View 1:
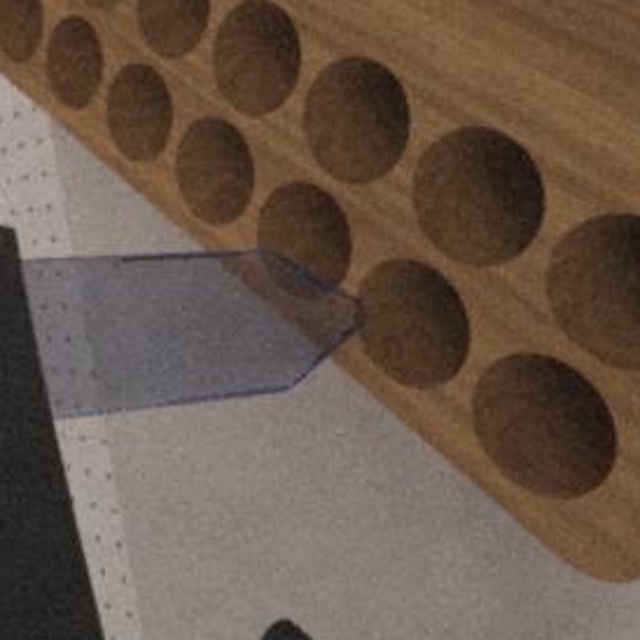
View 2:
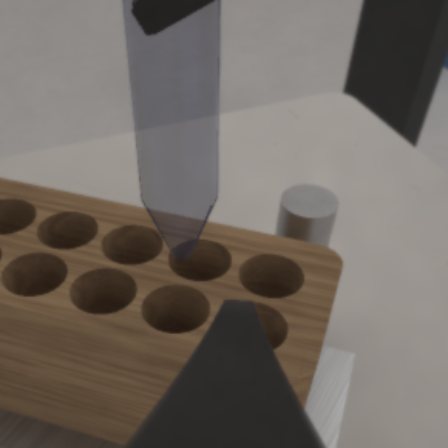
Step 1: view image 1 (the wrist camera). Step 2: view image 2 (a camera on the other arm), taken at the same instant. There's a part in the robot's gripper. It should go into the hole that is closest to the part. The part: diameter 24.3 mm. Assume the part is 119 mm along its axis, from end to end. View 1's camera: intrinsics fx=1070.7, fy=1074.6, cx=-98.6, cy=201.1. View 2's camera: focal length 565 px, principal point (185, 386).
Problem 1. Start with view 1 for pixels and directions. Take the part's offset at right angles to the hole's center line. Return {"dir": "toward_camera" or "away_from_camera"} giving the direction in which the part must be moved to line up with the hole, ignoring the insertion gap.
{"dir": "away_from_camera"}
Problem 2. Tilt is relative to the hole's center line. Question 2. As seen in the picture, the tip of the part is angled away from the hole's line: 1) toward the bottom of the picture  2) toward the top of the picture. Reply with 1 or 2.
1
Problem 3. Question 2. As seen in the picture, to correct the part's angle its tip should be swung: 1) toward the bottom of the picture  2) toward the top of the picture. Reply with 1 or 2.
2
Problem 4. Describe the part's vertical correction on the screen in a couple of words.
Move it down
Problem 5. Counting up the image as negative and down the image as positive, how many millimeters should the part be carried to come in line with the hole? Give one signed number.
+4.1 mm
